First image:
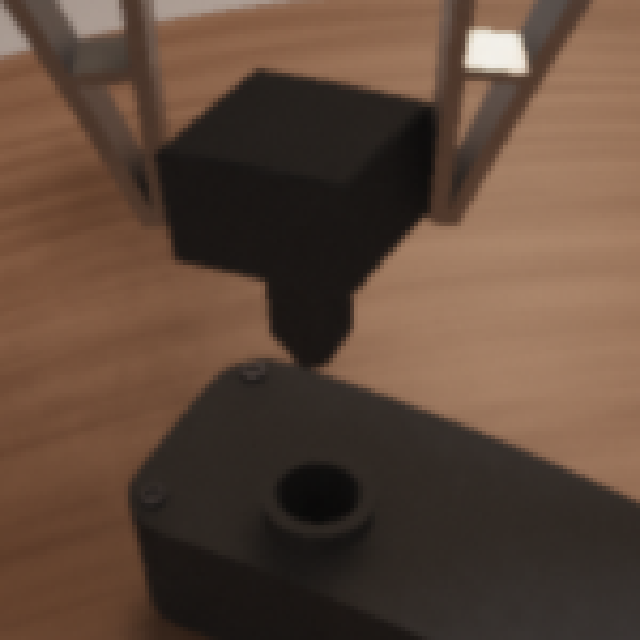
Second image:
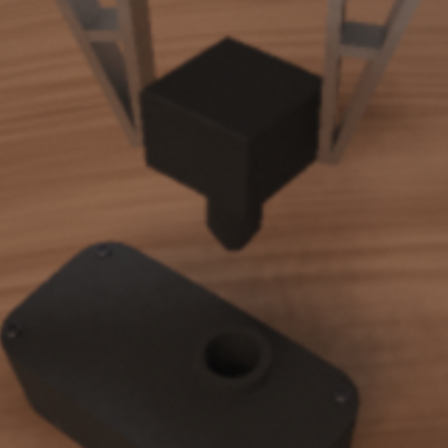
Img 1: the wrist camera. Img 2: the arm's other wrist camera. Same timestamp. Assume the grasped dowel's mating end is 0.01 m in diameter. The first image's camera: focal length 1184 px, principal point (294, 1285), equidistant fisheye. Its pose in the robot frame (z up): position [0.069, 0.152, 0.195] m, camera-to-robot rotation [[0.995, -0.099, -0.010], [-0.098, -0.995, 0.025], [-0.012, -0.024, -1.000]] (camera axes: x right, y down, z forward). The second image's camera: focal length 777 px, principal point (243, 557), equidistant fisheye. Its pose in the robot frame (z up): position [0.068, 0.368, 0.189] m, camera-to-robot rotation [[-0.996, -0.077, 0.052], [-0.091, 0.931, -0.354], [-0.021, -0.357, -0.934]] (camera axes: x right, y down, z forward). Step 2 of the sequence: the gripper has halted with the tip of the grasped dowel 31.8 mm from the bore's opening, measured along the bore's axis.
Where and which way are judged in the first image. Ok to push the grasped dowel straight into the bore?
Not yet. Swing the grasped dowel's rear end 3° right, pivoting on its lower end. Move the grasped dowel 3.0 mm to the far side. Then slide it straight in.

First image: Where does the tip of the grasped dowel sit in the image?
(313, 358)

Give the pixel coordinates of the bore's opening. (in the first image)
(318, 492)

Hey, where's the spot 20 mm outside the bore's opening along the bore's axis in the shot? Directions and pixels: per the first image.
(319, 403)

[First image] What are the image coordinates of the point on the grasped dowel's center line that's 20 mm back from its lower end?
(305, 239)

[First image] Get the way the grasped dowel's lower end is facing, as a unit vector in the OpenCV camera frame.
[0.06, 0.04, 1.00]

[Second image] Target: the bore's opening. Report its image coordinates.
(232, 354)

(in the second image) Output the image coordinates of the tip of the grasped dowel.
(233, 243)

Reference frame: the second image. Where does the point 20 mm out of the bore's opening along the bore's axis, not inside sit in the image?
(228, 295)

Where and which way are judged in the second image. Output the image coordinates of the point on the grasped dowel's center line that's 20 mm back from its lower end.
(235, 164)

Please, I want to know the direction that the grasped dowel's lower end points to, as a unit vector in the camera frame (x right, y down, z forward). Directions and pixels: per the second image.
[-0.02, 0.33, 0.94]

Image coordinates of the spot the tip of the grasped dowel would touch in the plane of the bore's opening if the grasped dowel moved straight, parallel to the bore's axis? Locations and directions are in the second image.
(238, 344)

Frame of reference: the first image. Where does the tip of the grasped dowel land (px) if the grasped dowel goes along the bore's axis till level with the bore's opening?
(313, 507)
